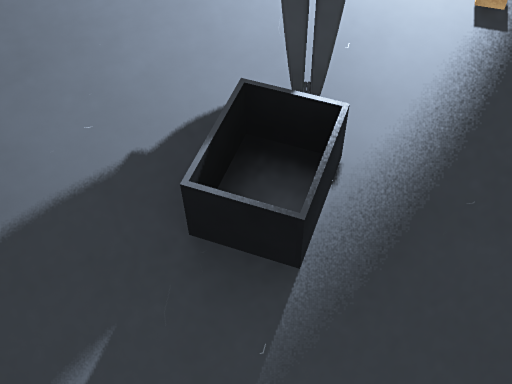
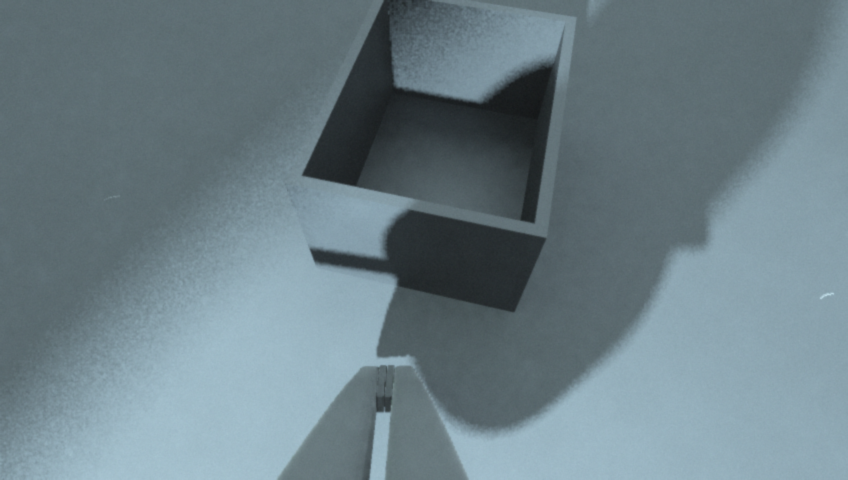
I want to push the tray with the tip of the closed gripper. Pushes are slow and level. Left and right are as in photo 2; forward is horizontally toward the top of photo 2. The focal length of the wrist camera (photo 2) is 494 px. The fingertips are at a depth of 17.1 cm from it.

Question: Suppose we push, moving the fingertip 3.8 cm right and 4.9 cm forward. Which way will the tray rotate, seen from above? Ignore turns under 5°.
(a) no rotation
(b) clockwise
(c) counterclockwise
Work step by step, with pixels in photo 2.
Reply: The push goes from [387, 372] to [487, 250].
In photo 2, it goes mostly up.
The center of mass is at [444, 153]. Projected to the push's height, it's at [442, 174].
The push's line passes right of the center of mass.
Pushing up, right of the center of mass, turns it counterclockwise.
Answer: c
